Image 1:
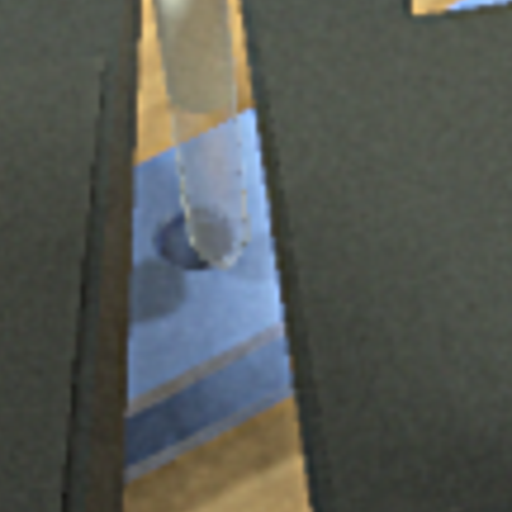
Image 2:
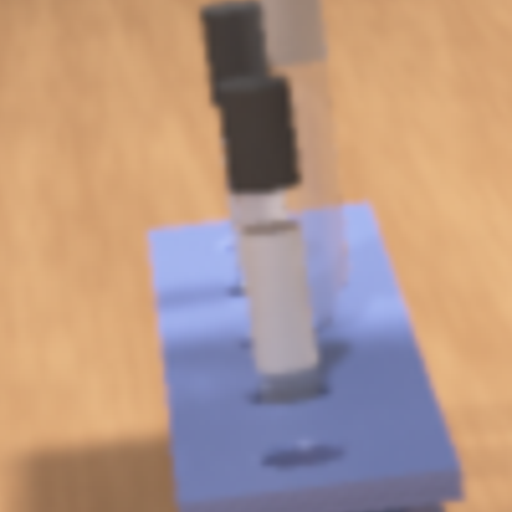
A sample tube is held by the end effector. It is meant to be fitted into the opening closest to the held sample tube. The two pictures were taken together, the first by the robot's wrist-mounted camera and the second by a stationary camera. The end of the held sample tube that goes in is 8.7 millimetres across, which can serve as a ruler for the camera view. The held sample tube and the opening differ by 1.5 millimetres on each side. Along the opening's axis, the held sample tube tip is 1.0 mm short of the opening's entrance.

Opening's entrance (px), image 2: (277, 336)
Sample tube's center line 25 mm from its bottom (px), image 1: (209, 161)
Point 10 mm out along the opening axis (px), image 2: (269, 272)
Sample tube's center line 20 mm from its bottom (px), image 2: (312, 192)
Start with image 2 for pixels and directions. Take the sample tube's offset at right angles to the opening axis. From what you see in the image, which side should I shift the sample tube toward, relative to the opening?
The left
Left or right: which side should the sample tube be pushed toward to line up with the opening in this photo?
left
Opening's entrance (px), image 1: (195, 236)
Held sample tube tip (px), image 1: (222, 265)
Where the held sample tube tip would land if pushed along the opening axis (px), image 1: (223, 268)
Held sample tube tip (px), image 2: (326, 322)
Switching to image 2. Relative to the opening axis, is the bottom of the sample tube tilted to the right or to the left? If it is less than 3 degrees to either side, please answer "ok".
ok
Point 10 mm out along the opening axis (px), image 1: (188, 197)
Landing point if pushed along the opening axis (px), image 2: (327, 329)
